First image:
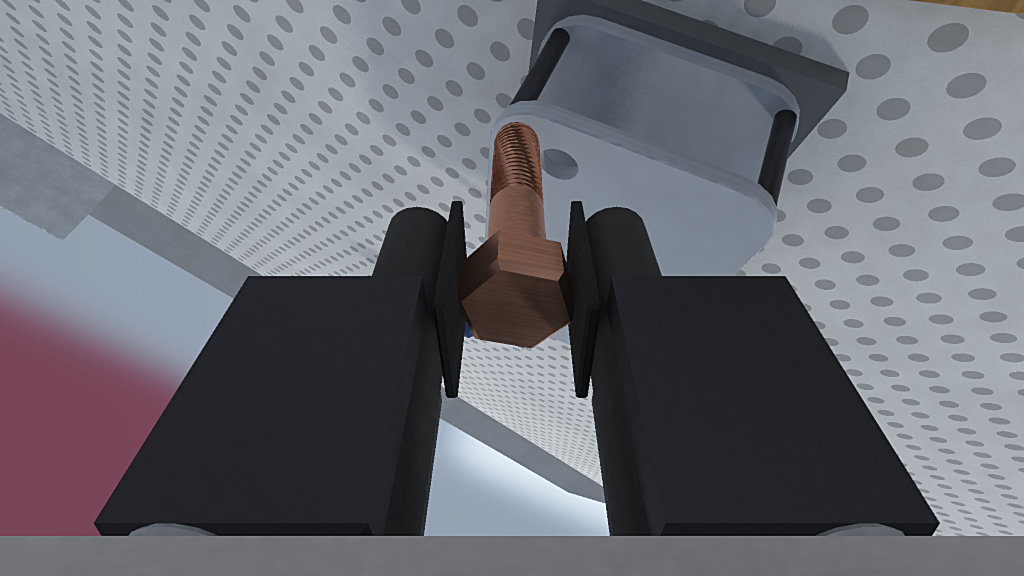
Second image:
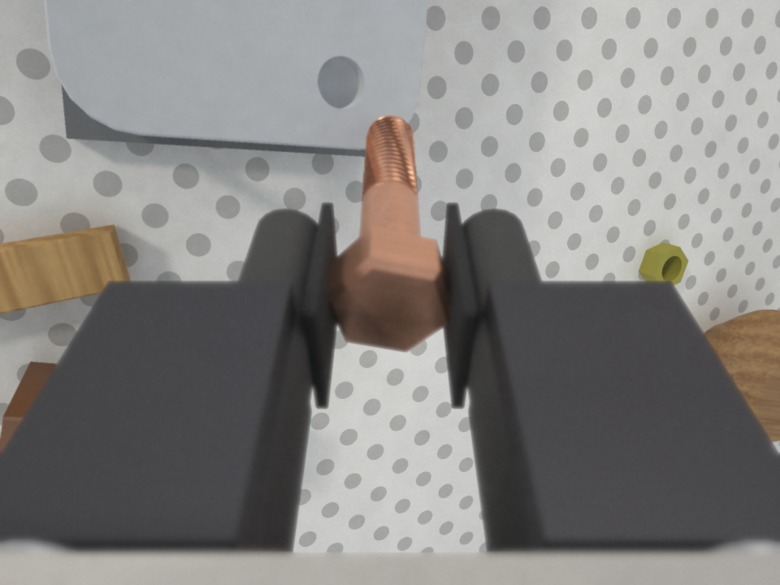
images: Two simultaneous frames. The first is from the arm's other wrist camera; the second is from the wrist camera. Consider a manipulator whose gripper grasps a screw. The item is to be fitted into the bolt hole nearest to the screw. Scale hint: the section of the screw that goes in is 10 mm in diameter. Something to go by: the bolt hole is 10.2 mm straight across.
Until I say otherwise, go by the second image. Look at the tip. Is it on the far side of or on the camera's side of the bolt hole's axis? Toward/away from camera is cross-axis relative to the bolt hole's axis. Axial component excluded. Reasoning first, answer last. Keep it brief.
The second image: tip at x=390, y=137, bolt hole at x=341, y=82
The first image: tip at x=516, y=142, bolt hole at x=558, y=164
Let g be the gap along the axis, d the offset away from the second image's camera, and s the offset downward in the second image
s ≈ 10.8 mm
In the second image it looks 8.1 mm out along the axis: 0.31 g + 0.94 d - 0.14 s = 8.1
In the first image it looks -0.2 mm out along the axis: 0.78 g + 0.15 d - 0.61 s = -0.2
Solving: g = 6.6 mm, d = 8.0 mm
Final answer: Far side
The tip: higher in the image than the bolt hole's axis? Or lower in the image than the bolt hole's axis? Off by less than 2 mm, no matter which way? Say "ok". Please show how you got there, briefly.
Tip at x=390, y=137, bolt hole at x=341, y=82
Gap along the axis ≈ 6.6 mm
Pushed straight in, it lands at x=378, y=136
Its miss has a component of 53.4 px down in the image
Scale that way ≈ 4.96 px/mm
Offset = 53.4 / 4.96 = 10.8 mm
Final answer: Lower
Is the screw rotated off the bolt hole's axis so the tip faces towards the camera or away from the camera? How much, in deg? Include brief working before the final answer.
Tip at x=390, y=137
50 mm back along its center line: x=390, y=295
If it were straight, that would be at x=543, y=154
The difference has a component of 119.9 px towards the camera
At about 6.65 px/mm, that's 119.9 / 6.65 = 18.0 mm
Its tail end leans asin(18.0 / 50) = 21° that way, so its tip points away from the camera
Final answer: 21° away
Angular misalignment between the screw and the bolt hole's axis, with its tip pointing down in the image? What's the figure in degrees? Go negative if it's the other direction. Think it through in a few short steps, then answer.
Tip at x=390, y=137
50 mm back along its center line: x=390, y=295
If it were straight, that would be at x=543, y=154
The difference has a component of 140.0 px down in the image
At about 7.49 px/mm, that's 140.0 / 7.49 = 18.7 mm
Its tail end leans asin(18.7 / 50) = 22° that way, so its tip points up in the image
Final answer: -22
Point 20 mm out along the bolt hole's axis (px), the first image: x=526, y=229
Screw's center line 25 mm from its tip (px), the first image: x=516, y=203
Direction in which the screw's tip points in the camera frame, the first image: [0.00, -0.65, 0.76]
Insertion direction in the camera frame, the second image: [-0.39, -0.30, 0.87]
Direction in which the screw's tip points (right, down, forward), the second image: [0.00, -0.65, 0.76]
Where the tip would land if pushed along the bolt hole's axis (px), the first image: x=528, y=122
